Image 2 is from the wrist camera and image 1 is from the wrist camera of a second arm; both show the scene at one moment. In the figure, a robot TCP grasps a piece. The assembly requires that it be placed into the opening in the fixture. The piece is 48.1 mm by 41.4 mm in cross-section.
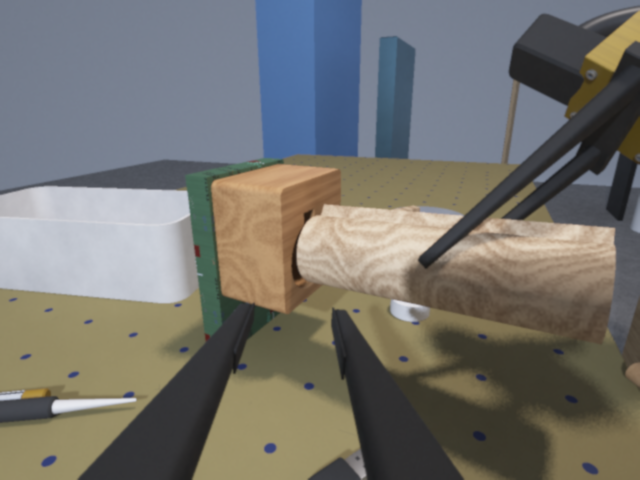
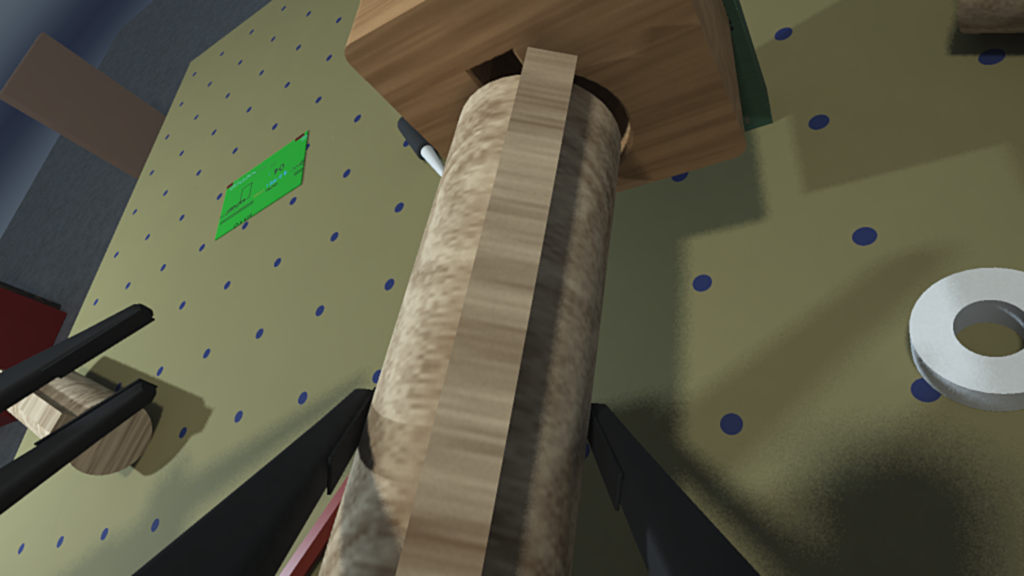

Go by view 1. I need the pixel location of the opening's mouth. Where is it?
[310, 254]

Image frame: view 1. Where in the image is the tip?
[316, 248]

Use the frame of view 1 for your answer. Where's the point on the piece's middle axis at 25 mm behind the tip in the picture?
[352, 254]

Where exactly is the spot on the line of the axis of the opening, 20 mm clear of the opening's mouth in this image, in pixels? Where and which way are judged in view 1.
[338, 260]

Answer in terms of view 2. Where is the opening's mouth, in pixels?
[548, 138]

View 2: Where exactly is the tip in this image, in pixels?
[538, 141]

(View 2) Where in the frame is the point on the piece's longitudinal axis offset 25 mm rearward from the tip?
[522, 219]

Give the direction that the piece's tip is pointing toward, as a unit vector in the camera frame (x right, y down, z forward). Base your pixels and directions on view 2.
[0.18, -0.86, 0.49]

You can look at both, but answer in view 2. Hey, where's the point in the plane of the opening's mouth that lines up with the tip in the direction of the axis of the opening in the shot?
[540, 127]

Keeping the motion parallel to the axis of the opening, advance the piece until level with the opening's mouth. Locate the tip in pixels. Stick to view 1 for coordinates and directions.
[309, 247]

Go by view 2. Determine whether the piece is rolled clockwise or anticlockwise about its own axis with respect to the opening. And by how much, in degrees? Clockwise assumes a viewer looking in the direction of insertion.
36° clockwise

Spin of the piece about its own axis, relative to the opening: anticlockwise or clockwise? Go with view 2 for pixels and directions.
Clockwise

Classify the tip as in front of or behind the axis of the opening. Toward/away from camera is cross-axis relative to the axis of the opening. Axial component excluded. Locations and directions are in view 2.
In front

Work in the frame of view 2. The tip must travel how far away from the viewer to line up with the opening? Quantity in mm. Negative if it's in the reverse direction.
+4

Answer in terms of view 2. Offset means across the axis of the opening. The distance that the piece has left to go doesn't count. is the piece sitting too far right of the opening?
no

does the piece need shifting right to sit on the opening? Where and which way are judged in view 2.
yes

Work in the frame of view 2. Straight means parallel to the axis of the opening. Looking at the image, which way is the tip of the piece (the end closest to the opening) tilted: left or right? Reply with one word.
right

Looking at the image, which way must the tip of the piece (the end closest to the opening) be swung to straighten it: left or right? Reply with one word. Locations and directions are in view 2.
left
